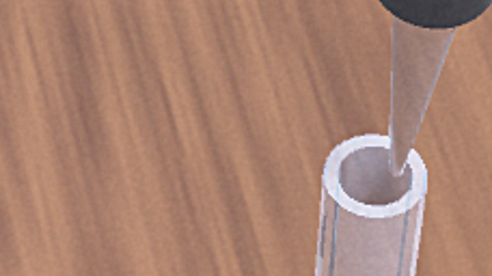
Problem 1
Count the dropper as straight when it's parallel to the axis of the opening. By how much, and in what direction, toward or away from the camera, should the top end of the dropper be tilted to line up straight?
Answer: 6.2° away from the camera
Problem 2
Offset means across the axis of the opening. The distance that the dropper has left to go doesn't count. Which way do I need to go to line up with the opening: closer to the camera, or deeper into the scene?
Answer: Deeper into the scene.
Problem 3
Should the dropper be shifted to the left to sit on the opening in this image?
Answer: Yes
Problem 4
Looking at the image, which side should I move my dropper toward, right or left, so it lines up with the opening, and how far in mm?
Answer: Left, 2.8 mm
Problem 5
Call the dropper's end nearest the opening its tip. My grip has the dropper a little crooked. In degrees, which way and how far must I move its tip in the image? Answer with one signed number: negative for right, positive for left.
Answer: -2.2°
